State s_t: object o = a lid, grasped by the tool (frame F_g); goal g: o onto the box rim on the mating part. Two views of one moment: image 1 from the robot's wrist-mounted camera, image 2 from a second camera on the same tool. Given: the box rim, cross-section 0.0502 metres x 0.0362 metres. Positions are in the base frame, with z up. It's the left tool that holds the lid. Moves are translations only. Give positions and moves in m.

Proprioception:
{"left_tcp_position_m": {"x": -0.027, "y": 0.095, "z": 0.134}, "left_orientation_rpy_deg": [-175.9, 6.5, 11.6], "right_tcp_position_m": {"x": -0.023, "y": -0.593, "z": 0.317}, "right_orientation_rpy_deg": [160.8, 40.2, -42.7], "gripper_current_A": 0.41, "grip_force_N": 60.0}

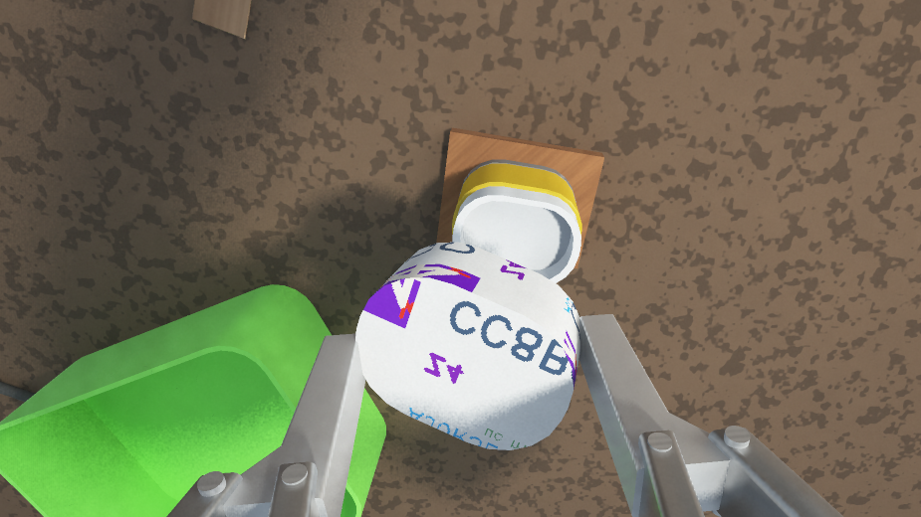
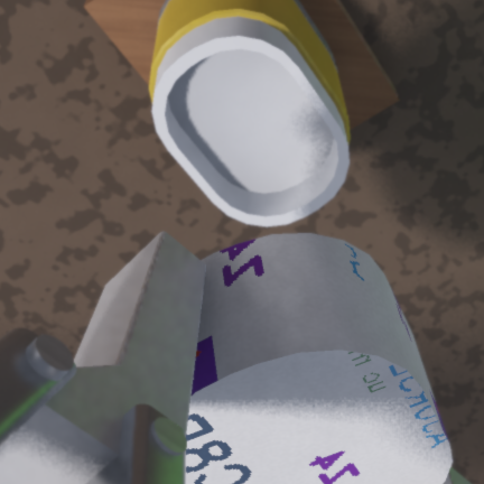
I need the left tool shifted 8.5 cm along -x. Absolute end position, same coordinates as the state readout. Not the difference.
{"x": -0.112, "y": 0.095, "z": 0.134}
